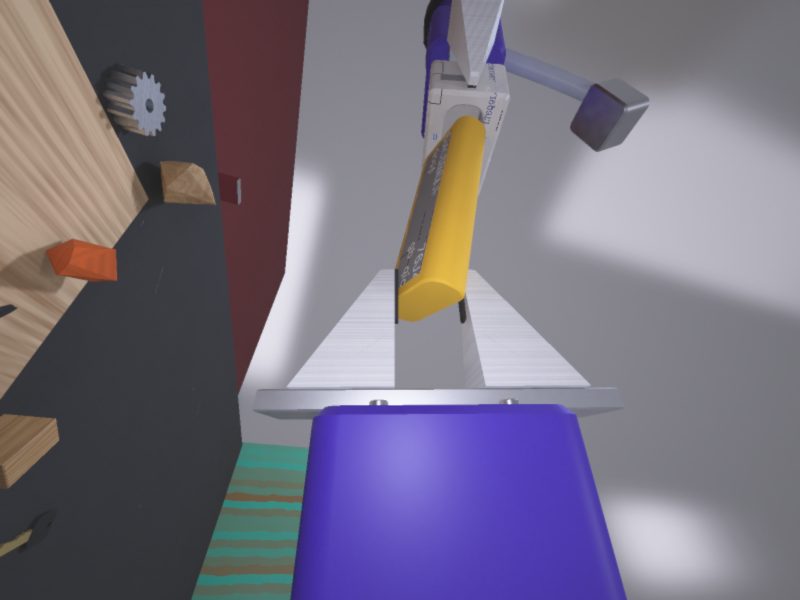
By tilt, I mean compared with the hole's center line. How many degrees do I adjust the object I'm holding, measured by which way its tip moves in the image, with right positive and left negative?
-7°
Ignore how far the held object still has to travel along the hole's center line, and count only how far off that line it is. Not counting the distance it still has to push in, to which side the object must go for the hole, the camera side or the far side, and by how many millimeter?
To the far side, 7.5 mm.
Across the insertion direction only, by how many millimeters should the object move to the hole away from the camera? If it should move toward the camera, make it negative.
+7.5 mm
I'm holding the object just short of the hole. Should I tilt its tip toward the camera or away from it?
Toward the camera.
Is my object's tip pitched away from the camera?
Yes.
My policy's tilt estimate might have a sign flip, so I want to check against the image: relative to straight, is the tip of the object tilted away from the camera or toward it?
The tip is tilted away from the camera.
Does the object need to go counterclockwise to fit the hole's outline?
Yes
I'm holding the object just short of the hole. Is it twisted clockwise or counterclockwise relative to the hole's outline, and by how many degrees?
Clockwise, 28 degrees.
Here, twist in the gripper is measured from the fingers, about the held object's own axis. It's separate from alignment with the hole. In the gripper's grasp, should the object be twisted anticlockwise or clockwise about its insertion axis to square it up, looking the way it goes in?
Anticlockwise
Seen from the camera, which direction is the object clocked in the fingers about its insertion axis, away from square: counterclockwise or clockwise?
clockwise
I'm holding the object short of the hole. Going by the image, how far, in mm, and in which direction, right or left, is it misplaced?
2.9 mm, left
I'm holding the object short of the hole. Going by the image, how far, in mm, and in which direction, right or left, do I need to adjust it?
2.9 mm, right
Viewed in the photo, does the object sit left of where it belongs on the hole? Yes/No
Yes
